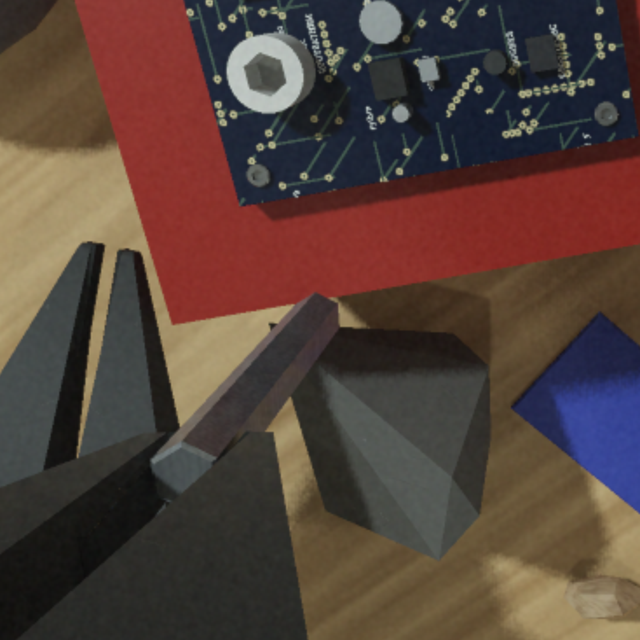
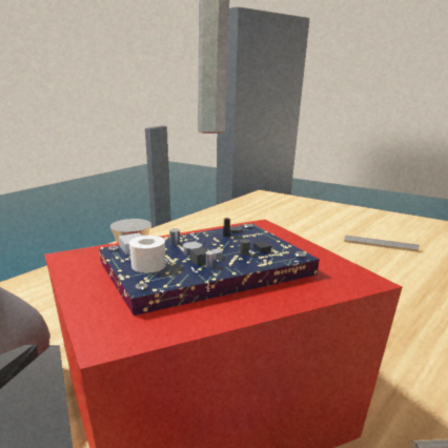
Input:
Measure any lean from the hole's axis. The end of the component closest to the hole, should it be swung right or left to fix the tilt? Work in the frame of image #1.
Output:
It should be swung right.
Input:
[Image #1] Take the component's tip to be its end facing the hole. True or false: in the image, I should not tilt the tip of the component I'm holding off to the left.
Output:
True
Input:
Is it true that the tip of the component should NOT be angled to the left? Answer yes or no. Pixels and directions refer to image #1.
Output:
yes
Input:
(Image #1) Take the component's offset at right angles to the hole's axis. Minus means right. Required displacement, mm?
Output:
16.0 mm
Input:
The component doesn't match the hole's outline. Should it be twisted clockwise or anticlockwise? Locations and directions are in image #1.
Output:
anticlockwise
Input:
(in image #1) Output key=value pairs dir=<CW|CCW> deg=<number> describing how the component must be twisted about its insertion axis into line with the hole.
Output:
dir=CCW deg=9
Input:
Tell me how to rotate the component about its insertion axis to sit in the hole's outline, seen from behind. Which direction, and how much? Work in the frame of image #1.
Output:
Counterclockwise, 9 degrees
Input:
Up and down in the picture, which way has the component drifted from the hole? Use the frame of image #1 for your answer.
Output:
Down
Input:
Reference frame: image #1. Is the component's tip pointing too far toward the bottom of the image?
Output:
Yes
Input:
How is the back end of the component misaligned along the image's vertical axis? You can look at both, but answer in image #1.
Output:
Tilted up
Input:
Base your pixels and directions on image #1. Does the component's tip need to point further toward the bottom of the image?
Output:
No
